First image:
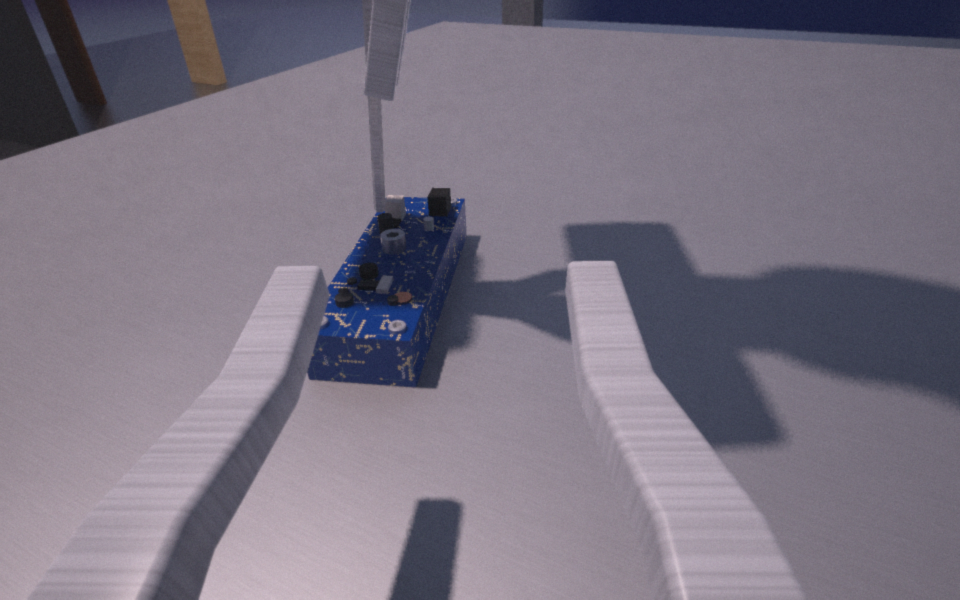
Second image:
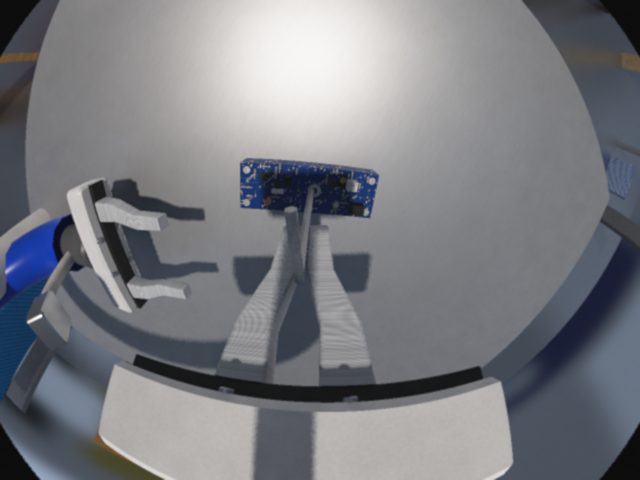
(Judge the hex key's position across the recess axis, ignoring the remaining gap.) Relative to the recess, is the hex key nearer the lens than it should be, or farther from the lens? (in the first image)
Nearer
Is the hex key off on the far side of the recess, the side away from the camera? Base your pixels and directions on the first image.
No
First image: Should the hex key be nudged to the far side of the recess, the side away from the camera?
Yes
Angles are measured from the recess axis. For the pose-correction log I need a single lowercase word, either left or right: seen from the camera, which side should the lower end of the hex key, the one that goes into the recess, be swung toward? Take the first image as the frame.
right
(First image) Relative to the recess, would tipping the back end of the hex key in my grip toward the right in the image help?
No
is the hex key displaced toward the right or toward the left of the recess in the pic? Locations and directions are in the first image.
toward the left
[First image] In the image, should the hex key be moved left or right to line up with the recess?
Right
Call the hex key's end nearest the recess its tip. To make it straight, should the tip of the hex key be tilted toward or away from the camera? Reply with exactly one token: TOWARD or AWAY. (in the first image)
TOWARD
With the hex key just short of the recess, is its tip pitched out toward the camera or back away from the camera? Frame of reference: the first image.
Back away from the camera
